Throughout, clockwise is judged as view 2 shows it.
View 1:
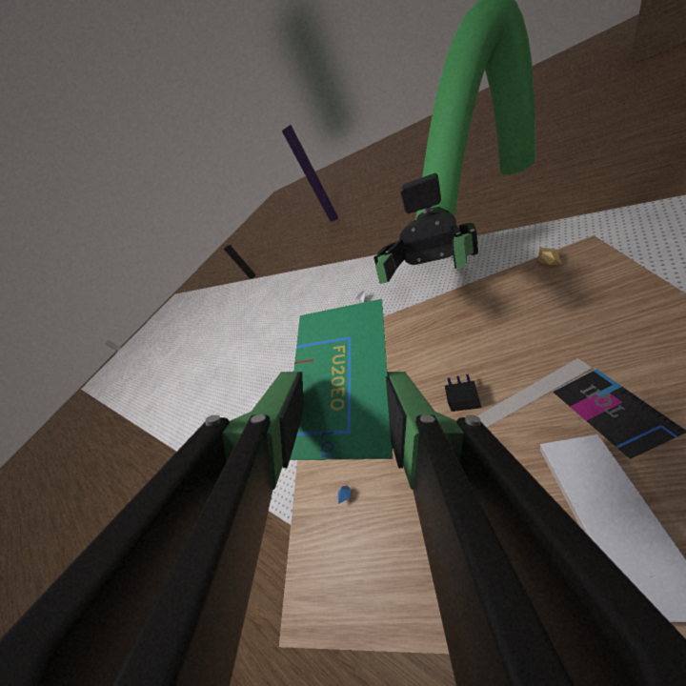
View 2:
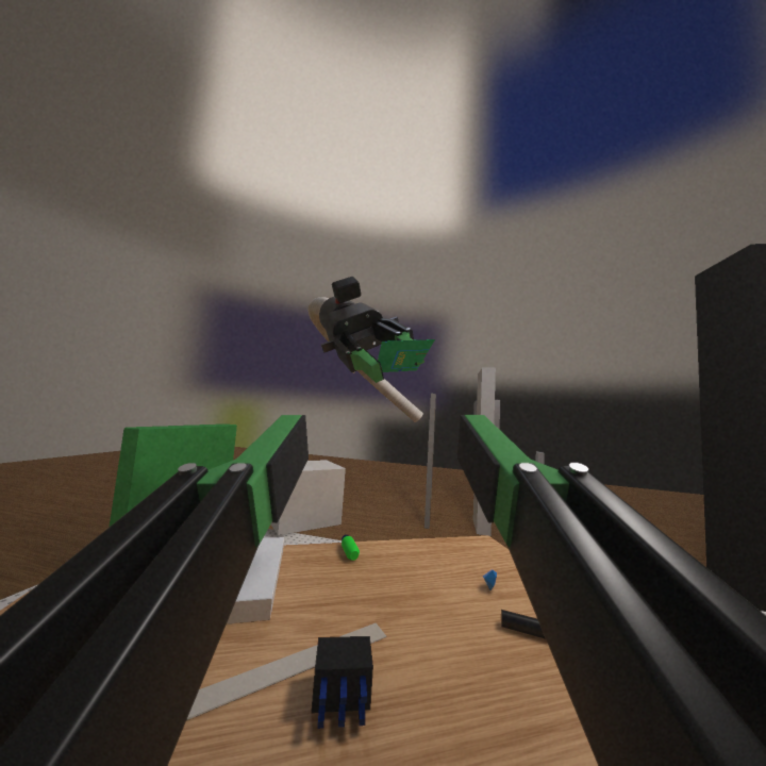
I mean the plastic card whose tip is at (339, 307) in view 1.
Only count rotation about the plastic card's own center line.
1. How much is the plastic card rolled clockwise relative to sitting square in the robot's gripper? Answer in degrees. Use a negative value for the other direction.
20

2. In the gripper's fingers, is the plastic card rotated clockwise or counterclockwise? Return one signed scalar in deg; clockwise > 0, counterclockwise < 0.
20
